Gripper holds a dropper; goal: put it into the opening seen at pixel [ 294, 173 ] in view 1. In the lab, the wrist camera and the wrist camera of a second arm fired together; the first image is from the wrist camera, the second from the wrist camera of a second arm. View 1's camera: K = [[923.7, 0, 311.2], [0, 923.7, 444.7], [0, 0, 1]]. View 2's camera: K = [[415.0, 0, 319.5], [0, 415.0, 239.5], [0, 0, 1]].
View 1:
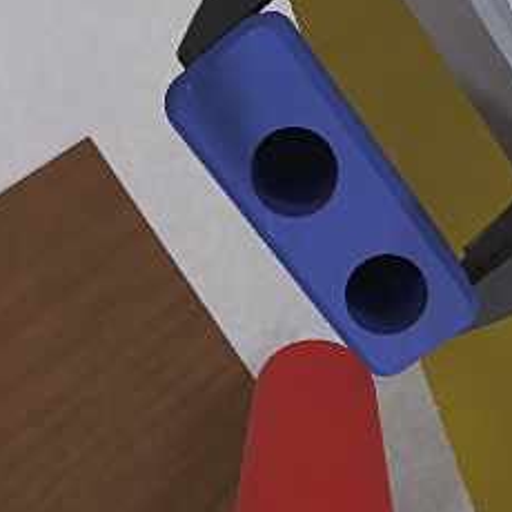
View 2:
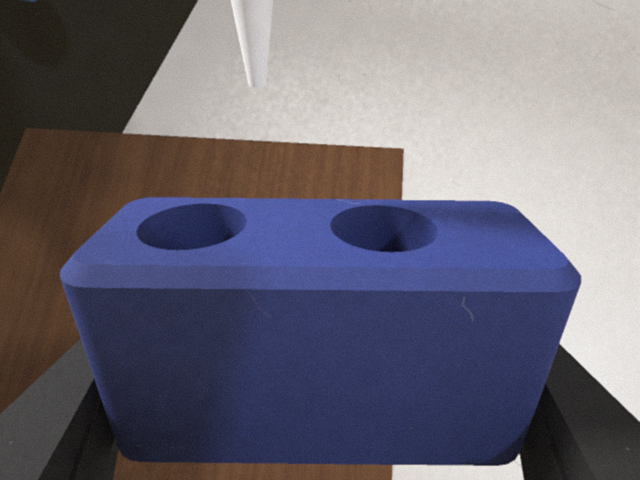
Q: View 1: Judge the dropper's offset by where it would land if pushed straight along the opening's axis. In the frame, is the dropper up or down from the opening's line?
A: It's down from the line in the frame.
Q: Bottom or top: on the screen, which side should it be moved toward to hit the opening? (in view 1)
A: top
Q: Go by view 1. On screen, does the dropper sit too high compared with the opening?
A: No
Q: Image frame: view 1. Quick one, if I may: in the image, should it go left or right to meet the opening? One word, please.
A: left
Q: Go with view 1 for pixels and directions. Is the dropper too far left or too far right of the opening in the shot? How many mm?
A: Right, 3.5 mm
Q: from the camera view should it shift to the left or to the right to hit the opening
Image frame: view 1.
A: to the left
